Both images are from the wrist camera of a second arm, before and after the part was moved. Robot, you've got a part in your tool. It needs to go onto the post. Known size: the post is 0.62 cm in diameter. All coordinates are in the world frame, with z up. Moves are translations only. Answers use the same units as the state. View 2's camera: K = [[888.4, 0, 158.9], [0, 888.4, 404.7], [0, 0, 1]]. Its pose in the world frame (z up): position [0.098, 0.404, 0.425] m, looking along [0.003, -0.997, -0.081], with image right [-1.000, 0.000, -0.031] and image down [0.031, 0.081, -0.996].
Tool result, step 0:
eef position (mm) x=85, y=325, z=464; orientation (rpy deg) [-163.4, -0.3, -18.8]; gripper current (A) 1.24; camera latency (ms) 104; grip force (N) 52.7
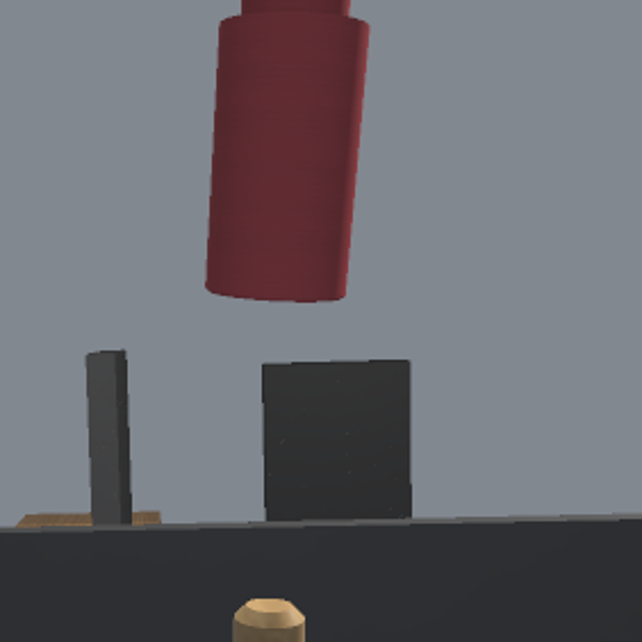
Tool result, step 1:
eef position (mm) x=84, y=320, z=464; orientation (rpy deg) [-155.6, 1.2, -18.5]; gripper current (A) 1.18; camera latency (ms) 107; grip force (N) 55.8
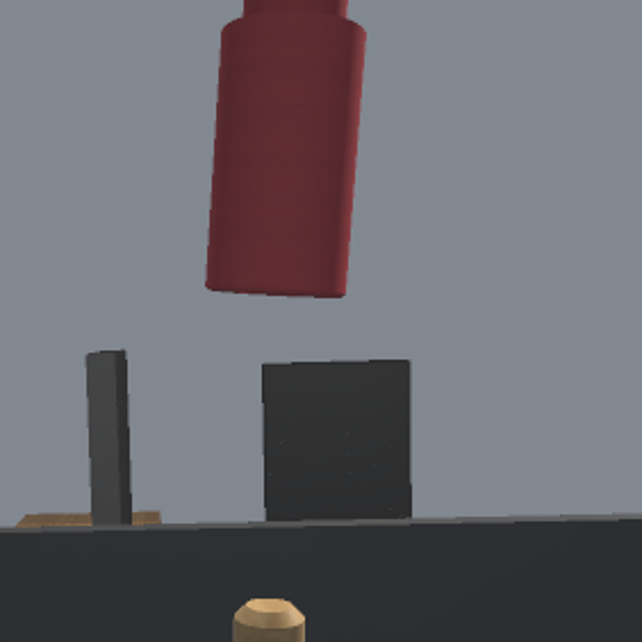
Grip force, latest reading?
55.8 N
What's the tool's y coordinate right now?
320 mm
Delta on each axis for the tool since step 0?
x=-1, y=-5, z=0
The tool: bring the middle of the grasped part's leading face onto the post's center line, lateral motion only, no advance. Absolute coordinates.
x=85, y=328, z=464
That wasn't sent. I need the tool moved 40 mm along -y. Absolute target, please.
x=84, y=280, z=464
